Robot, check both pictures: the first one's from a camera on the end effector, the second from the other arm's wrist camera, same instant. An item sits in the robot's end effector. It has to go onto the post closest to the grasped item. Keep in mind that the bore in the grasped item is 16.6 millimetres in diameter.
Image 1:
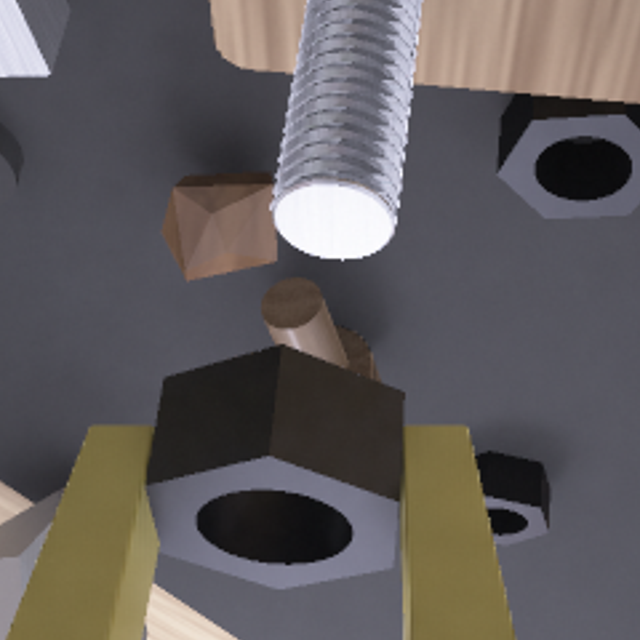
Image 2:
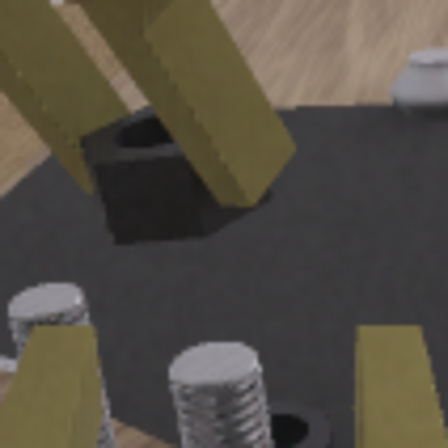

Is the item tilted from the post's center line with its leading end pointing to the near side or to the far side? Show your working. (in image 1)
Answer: If it were straight, the item would be seen about 61° from end-on
It's seen about 58° from end-on
Its rear end leans 61 - 58 = 3° to the near side, so its leading end points to the far side
So: far side
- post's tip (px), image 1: [333, 223]
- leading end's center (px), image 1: [286, 420]
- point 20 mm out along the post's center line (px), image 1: [313, 359]
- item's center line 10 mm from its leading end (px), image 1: [277, 499]
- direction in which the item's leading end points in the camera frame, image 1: [0.06, -0.84, 0.54]
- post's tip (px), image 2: [213, 361]
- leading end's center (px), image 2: [184, 207]
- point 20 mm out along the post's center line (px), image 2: [195, 255]
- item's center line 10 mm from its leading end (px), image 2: [170, 149]
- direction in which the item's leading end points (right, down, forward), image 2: [0.18, 0.87, 0.46]
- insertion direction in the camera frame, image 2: [0.12, 0.88, 0.45]
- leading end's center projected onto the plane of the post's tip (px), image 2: [211, 370]
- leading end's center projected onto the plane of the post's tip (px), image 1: [318, 210]

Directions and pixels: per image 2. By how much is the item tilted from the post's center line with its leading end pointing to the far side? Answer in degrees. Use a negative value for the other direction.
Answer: 0
